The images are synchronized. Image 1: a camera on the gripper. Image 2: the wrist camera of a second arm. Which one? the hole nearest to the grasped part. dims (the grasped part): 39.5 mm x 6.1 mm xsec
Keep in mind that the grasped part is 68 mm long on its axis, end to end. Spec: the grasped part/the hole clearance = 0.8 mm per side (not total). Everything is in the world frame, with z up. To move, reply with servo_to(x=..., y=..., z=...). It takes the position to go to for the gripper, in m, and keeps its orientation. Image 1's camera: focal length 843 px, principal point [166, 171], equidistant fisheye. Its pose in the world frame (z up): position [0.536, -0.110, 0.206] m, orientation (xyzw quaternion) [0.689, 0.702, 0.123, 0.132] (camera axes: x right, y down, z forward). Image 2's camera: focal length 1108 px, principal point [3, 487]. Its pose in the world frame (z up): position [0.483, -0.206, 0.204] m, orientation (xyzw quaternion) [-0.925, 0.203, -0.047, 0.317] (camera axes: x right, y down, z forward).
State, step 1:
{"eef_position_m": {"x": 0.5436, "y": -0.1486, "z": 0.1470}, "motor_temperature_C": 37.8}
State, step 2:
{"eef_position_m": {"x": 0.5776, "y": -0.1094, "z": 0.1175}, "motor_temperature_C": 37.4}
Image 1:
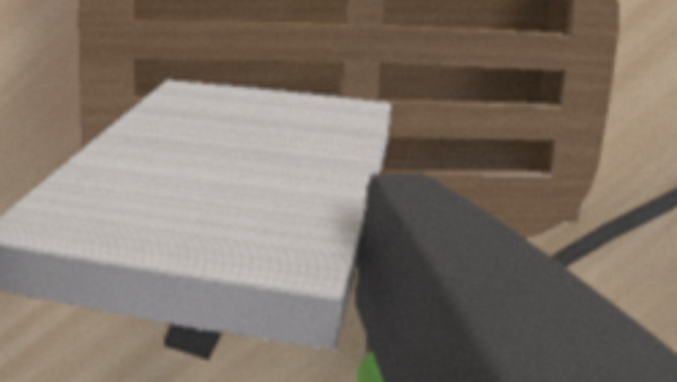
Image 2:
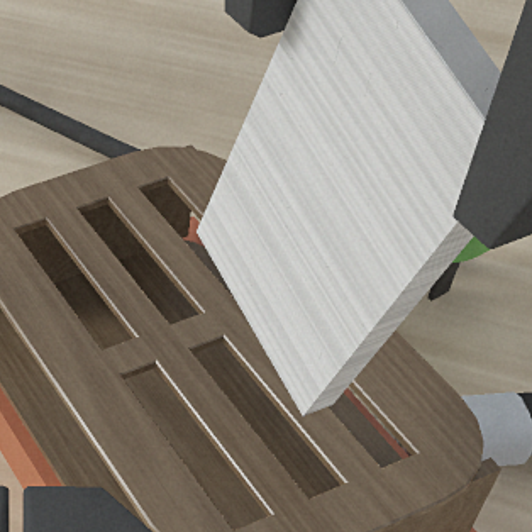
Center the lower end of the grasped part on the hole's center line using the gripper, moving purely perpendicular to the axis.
servo_to(x=0.5782, y=-0.1145, z=0.1175)
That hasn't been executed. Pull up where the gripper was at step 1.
{"x": 0.5436, "y": -0.1486, "z": 0.1470}
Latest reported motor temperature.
37.4 C
